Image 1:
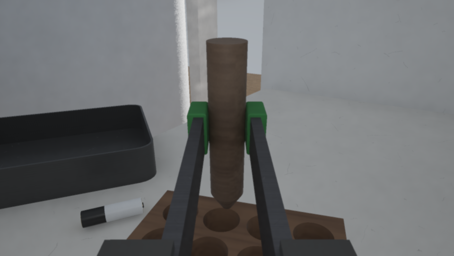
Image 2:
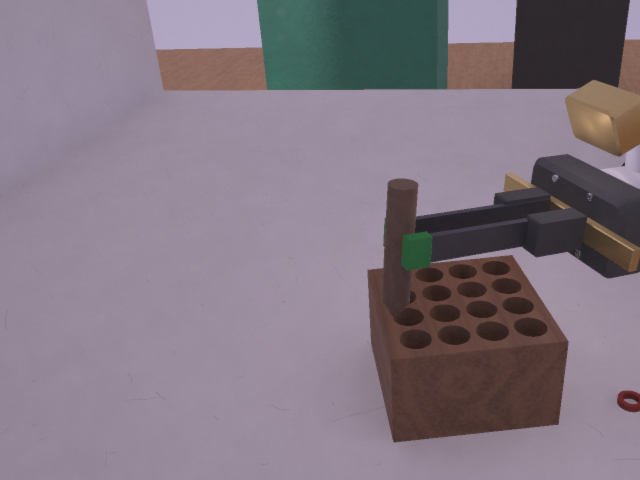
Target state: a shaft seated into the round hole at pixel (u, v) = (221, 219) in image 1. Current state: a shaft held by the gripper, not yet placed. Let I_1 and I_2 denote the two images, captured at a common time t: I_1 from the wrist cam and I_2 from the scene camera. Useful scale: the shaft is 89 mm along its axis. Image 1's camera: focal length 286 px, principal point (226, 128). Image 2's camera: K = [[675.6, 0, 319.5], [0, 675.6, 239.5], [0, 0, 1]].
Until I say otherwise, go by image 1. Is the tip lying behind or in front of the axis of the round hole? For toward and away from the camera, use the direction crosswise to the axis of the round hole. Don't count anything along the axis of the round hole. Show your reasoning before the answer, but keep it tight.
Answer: Image 1: tip at (226, 205), round hole at (221, 219)
Image 2: tip at (394, 314), round hole at (408, 316)
Let g be the gap along the axis, d the offset away from image 1's camera, and s the offset to the right in image 1
s ≈ 3.1 mm
In image 1 it looks 7.0 mm out along the axis: 0.78 g + 0.63 d - 0.01 s = 7.0
In image 2 it looks 1.6 mm out along the axis: 0.82 g - 0.26 d + 0.52 s = 1.6
Solving: g = 2.5 mm, d = 8.0 mm
Answer: behind

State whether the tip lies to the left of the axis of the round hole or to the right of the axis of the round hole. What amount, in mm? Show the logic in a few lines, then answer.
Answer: Tip at (226, 205), round hole at (221, 219)
Gap along the axis ≈ 2.6 mm
Pushed straight in, it lands at (227, 209)
Its miss has a component of 5.6 px to the right
Scale that way ≈ 1.82 px/mm
Offset = 5.6 / 1.82 = 3.1 mm
Answer: 3.1 mm right

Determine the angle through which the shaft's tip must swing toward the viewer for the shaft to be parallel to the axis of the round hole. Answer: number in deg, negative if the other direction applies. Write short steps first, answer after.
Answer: If it were straight, the shaft would be seen about 54° from end-on
It's seen about 49° from end-on
Its top leans 54 - 49 = 5° toward the viewer, so its tip points away from the viewer
Answer: 5

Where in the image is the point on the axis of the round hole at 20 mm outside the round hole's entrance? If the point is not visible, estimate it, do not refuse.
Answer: (221, 187)

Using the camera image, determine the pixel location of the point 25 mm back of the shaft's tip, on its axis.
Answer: (226, 168)

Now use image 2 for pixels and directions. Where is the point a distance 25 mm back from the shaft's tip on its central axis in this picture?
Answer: (396, 280)

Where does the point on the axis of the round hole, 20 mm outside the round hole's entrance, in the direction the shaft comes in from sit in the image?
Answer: (407, 290)

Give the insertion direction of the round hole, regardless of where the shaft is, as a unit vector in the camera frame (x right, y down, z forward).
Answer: [0.08, 0.88, 0.48]

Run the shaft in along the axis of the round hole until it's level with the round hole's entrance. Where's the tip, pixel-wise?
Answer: (394, 317)
